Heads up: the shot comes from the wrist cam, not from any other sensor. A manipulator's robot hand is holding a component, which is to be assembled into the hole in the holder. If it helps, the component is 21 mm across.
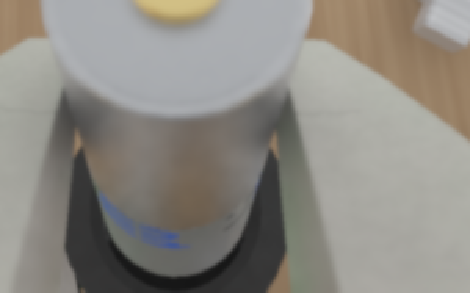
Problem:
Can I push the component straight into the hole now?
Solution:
Yes. It's lined up and straight, so slide it straight in.
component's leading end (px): (175, 194)
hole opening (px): (175, 206)
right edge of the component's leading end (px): (249, 194)
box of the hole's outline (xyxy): [102, 131, 249, 289]
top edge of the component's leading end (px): (175, 120)
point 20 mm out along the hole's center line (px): (175, 172)

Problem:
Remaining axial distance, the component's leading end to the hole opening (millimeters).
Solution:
Unclear from nearly end-on: roughly 0 to 15 mm. A side view would help.
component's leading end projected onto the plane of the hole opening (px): (175, 206)
